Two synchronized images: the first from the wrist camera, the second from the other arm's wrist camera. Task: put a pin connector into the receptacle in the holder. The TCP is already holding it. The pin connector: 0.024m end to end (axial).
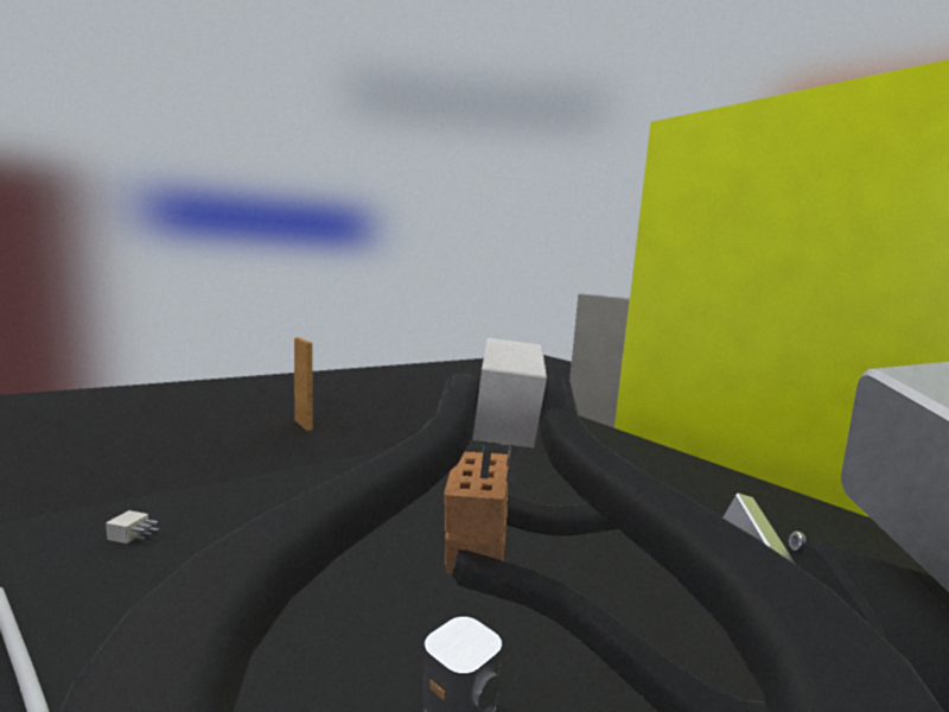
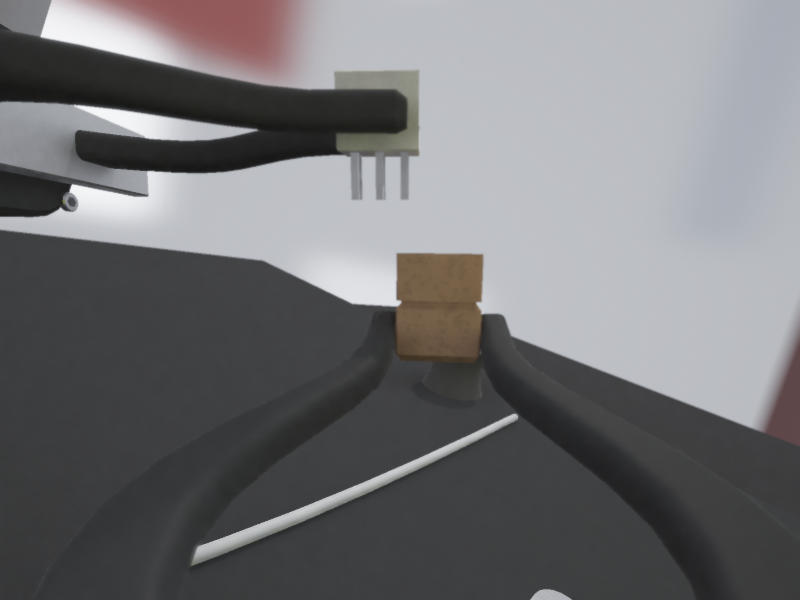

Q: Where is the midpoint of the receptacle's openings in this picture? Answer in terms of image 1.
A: (478, 473)
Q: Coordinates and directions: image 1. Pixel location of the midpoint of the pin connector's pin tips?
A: (497, 463)
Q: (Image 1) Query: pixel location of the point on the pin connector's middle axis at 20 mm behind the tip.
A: (511, 374)
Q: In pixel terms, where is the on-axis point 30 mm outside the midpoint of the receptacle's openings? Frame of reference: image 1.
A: (479, 354)
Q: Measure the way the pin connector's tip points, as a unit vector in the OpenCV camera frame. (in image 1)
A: [-0.12, 0.92, 0.38]
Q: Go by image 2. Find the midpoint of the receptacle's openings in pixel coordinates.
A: (439, 253)
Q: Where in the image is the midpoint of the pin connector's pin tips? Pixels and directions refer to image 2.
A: (381, 199)
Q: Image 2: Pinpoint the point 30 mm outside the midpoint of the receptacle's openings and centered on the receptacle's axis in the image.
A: (443, 115)
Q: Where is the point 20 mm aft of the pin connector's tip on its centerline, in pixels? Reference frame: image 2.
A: (379, 98)
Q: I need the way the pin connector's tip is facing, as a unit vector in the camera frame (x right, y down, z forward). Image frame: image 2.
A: [0.00, 0.97, 0.23]
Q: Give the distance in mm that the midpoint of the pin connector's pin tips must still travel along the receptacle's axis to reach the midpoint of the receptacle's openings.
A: 11.2 mm
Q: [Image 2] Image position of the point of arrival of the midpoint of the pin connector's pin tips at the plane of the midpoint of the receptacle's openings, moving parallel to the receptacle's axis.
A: (380, 252)
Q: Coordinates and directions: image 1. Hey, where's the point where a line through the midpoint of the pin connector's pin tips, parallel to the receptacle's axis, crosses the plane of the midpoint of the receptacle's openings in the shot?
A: (496, 509)
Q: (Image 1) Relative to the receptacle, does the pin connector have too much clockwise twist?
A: No.
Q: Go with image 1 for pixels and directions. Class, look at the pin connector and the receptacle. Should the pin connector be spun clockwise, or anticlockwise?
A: clockwise
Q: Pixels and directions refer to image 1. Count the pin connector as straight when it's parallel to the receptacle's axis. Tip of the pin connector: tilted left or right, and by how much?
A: Left by 6°
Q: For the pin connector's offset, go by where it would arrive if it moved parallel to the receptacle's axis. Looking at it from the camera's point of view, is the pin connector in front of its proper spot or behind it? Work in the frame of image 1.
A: front
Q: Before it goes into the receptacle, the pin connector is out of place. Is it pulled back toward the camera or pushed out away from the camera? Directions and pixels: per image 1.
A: Pulled back
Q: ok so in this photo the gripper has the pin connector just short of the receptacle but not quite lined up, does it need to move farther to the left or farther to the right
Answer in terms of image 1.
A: farther to the left
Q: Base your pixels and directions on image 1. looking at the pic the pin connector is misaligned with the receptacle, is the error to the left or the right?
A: to the right
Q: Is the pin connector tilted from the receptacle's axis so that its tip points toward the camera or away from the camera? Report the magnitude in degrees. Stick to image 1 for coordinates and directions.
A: away, 1°
